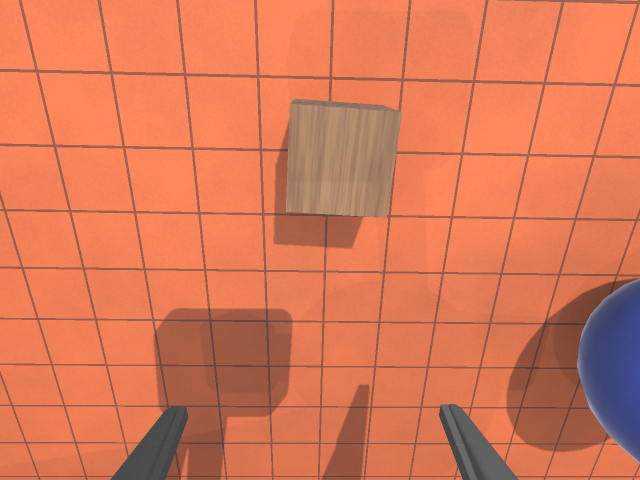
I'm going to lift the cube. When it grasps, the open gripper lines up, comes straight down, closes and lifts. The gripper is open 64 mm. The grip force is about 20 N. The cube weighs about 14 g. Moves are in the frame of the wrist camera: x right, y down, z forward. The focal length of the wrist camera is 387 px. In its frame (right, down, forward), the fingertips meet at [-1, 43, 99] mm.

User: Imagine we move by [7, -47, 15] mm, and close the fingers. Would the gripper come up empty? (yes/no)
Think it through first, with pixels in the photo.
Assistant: Open fingertips: [229, 229] and [446, 228]
Their height above the table: 24 mm
Way in: clear.
Between the pads: nothing. They close 3 mm to the side of it.
Answer: yes

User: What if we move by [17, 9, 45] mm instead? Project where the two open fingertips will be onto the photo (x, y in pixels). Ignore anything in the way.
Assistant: [276, 381] and [448, 380]
